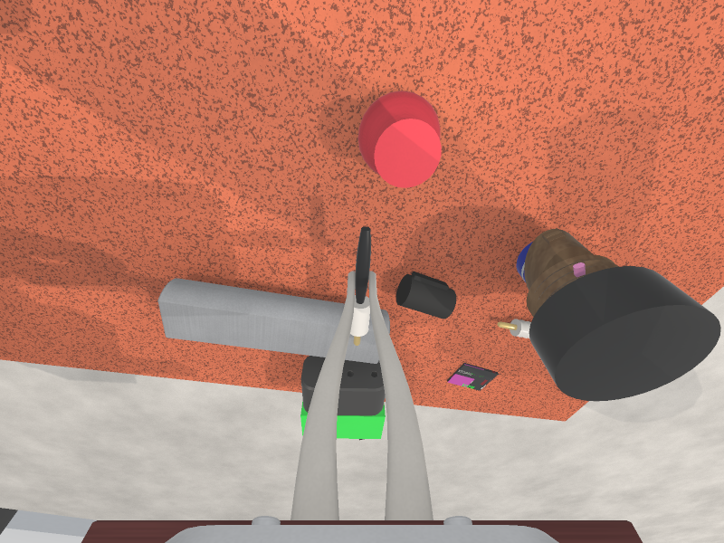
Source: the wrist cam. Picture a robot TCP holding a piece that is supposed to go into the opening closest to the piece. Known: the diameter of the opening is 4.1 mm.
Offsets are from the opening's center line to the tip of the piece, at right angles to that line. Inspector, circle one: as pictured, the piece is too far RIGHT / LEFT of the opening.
Right
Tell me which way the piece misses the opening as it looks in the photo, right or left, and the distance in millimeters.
Right, 2.6 millimeters
